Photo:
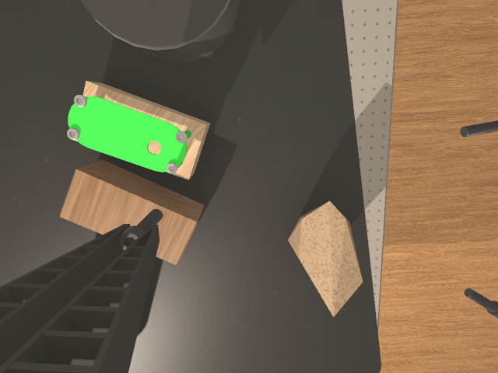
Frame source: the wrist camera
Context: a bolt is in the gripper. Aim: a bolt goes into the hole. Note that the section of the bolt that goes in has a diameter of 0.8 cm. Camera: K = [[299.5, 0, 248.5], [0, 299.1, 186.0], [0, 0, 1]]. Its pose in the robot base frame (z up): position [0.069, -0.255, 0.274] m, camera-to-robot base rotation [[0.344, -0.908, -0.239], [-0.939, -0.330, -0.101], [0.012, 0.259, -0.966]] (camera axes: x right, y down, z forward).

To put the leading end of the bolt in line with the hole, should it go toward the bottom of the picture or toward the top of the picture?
up
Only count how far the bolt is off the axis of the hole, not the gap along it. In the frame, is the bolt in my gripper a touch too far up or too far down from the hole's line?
down
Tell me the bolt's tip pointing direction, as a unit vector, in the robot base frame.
[0.06, -0.06, -1.00]
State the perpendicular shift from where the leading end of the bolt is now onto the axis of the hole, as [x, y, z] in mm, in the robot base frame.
[36.3, 15.3, 0.0]
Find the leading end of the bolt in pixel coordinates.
x=156, y=214
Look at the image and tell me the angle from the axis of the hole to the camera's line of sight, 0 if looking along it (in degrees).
18 degrees
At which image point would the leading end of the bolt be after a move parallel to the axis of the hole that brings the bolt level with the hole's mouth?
x=161, y=208
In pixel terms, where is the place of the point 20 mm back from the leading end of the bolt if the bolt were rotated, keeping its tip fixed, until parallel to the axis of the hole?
x=146, y=227
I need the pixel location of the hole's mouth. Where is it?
x=154, y=147
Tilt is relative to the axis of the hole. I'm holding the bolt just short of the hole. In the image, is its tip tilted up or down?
Up
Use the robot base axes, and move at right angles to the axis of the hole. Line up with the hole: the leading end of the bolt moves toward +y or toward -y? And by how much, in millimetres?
+y, 15 mm
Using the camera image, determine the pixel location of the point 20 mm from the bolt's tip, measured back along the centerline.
x=143, y=228
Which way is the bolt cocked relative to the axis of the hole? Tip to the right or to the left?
right
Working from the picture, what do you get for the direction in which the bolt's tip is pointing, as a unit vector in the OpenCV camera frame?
[0.06, -0.29, 0.95]
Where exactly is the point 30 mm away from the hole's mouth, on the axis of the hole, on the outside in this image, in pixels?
x=137, y=155
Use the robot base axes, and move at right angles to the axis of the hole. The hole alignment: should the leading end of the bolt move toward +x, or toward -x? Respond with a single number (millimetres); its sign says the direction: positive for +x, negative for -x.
36
